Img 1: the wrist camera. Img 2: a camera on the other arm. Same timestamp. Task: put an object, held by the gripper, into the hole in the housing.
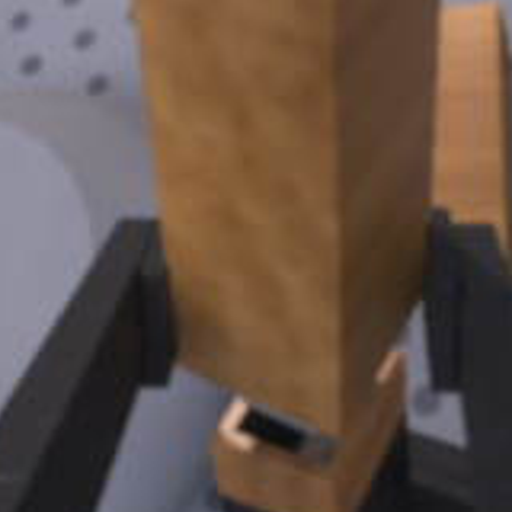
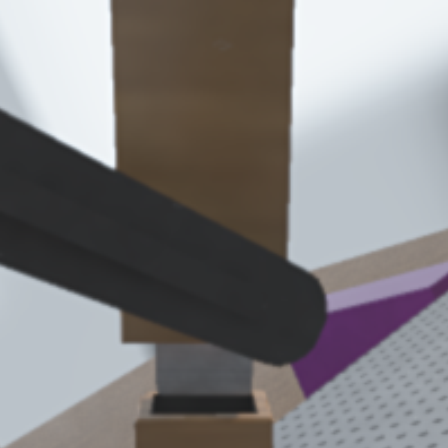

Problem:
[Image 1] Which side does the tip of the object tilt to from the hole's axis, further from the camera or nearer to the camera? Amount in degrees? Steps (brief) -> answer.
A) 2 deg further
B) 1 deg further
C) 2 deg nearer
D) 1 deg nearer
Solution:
Tip at (308, 375)
30 mm back along its center line: (299, 135)
If it were straight, that would be at (279, 131)
The difference has a component of 6.7 px nearer to the camera
At about 8.36 px/mm, that's 6.7 / 8.36 = 0.8 mm
Its tail end leans asin(0.8 / 30) = 2° that way, so its tip points further from the camera
=> A
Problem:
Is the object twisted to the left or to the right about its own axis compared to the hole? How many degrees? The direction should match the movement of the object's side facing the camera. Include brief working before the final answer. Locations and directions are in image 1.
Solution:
Across its tip, its midline runs from (272, 360) to (344, 391)
Matched to the hole, that would run from (271, 361) to (345, 390)
So it's rolled about 2° to the left
=> left, 2 deg
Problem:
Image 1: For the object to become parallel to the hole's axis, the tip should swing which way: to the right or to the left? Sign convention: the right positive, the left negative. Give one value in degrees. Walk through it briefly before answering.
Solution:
Tip at (308, 375)
30 mm back along its center line: (299, 135)
If it were straight, that would be at (279, 131)
The difference has a component of 19.5 px to the right
At about 12.63 px/mm, that's 19.5 / 12.63 = 1.5 mm
Its tail end leans asin(1.5 / 30) = 3° that way, so its tip points to the left
=> 3
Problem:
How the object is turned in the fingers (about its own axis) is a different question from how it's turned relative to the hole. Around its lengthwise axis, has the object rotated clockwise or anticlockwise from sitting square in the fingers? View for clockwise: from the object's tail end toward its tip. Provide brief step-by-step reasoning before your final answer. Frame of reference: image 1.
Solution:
Across its tip, its midline runs from (272, 360) to (344, 391)
Square in the fingers, that would run from (267, 375) to (349, 376)
So it's rolled about 26° clockwise
=> clockwise
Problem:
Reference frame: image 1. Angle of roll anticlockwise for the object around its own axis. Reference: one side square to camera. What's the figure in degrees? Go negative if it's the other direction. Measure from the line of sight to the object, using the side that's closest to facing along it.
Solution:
-30
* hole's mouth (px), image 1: (309, 393)
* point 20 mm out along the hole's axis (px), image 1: (291, 243)
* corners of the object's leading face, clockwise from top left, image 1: (299, 320), (370, 349), (317, 437), (244, 403)
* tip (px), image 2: (205, 384)
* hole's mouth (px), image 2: (203, 403)
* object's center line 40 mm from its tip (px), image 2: (204, 21)
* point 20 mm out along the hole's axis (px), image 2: (202, 235)
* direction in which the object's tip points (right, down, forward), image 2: [-0.01, 0.95, 0.32]
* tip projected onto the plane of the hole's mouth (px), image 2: (205, 403)
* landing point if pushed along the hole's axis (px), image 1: (310, 392)
